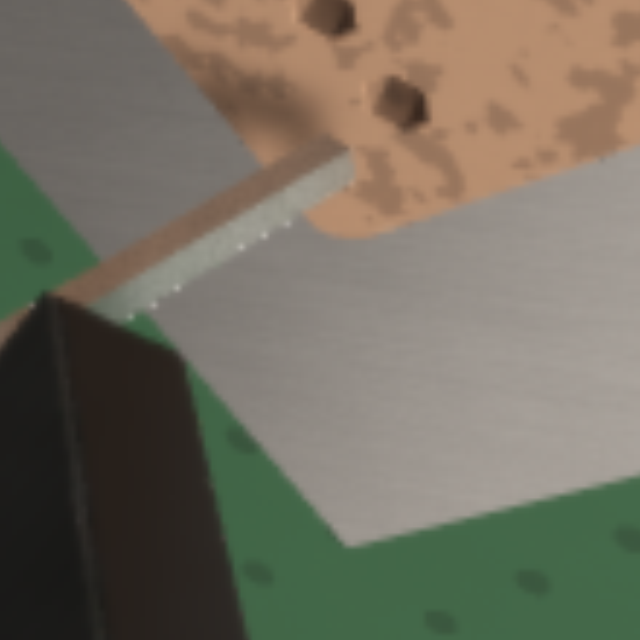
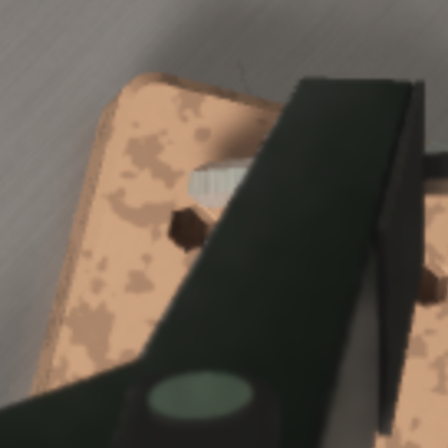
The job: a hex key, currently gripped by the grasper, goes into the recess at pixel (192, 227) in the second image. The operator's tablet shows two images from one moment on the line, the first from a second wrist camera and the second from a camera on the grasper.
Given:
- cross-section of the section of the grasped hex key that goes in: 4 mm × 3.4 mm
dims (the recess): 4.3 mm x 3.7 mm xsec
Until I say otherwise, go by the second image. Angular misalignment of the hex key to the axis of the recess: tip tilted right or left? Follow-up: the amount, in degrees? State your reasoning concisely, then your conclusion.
Tip at (204, 184)
30 mm back along its center line: (405, 171)
If it were straight, that would be at (269, 155)
The difference has a component of 142.4 px right
At about 13.23 px/mm, that's 142.4 / 13.23 = 10.8 mm
Its back end leans asin(10.8 / 30) = 21° that way, so its tip points left
Answer: left, 21°
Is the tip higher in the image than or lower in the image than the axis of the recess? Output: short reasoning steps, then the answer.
Tip at (204, 184), recess at (192, 227)
Gap along the axis ≈ 3.5 mm
Pushed straight in, it lands at (198, 187)
Its miss has a component of 40.1 px up in the image
Scale that way ≈ 11.22 px/mm
Offset = 40.1 / 11.22 = 3.6 mm
Answer: higher
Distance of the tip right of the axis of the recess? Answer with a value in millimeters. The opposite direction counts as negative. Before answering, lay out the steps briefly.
Tip at (204, 184), recess at (192, 227)
Gap along the axis ≈ 3.5 mm
Pushed straight in, it lands at (198, 187)
Its miss has a component of 5.6 px right
Scale that way ≈ 11.36 px/mm
Offset = 5.6 / 11.36 = 0.5 mm
Answer: 0.5
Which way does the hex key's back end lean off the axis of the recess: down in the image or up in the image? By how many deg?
down, 1°
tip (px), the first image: (333, 160)
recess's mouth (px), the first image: (395, 104)
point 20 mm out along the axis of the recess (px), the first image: (267, 327)
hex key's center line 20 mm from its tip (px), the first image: (122, 286)
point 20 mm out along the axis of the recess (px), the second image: (230, 214)
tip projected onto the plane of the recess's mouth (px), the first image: (354, 124)
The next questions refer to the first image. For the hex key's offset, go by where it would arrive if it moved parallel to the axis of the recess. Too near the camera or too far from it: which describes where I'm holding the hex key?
Too far from it.
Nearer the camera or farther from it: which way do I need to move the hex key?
Nearer the camera.
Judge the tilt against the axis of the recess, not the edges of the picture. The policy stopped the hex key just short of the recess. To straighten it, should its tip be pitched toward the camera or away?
Its tip should be pitched toward the camera.
